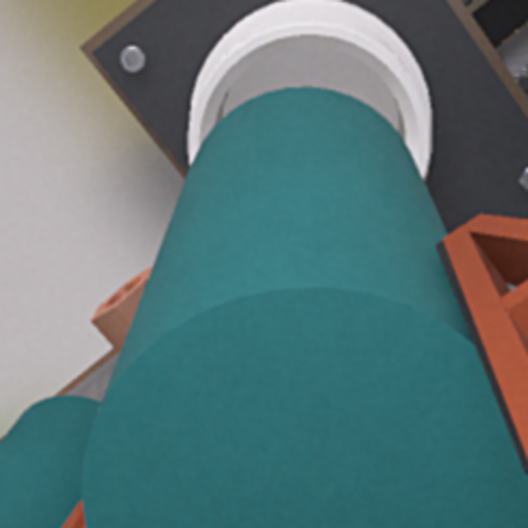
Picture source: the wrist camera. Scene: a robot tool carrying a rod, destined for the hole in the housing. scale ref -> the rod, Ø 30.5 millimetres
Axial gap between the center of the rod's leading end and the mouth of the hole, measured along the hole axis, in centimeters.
Can't tell exactly from nearly end-on: about 2.50 to 4.30 cm. A side view would settle it.

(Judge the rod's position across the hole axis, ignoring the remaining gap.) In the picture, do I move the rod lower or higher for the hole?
Move it higher in the picture.
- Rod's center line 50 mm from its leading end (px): (307, 370)

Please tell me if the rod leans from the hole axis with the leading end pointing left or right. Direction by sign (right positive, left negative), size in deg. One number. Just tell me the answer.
-1
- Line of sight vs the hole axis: 11 deg
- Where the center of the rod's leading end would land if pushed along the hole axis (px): (306, 154)
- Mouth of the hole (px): (309, 147)
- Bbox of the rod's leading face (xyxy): [185, 86, 421, 314]
